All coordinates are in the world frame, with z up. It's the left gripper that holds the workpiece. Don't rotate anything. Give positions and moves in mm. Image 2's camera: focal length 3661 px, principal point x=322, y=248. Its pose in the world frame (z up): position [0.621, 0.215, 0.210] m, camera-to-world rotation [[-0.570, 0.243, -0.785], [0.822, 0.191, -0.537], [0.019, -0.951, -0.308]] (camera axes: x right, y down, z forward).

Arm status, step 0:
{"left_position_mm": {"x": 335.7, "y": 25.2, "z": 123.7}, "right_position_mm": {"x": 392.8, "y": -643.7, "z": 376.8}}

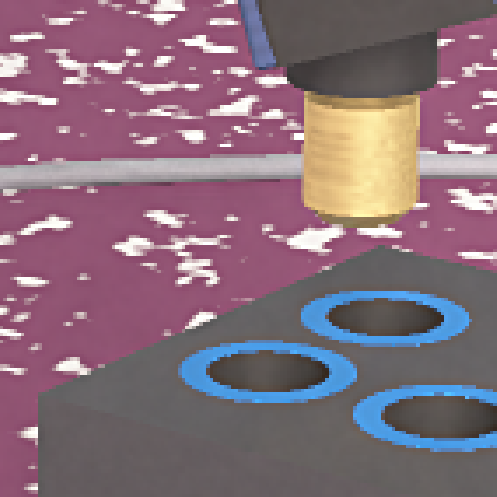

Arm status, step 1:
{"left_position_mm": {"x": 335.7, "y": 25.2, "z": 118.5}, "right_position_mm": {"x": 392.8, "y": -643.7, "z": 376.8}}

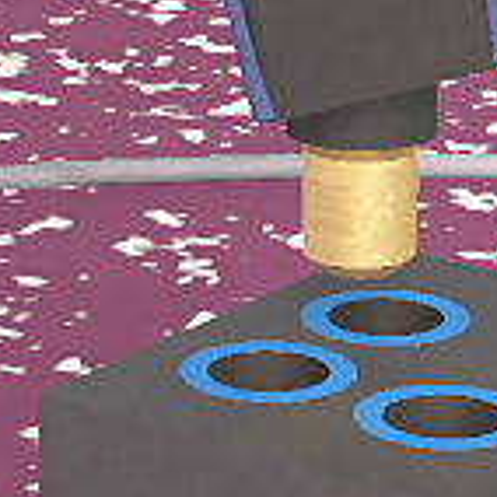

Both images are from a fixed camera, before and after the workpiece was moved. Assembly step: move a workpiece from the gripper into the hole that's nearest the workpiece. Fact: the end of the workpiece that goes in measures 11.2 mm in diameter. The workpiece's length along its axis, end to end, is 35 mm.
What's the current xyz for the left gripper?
{"x": 335.7, "y": 25.2, "z": 118.5}
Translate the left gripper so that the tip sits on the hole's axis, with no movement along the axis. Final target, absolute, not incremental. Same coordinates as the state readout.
{"x": 330.4, "y": 25.0, "z": 118.5}
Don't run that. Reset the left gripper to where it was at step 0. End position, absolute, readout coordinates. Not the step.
{"x": 335.7, "y": 25.2, "z": 123.7}
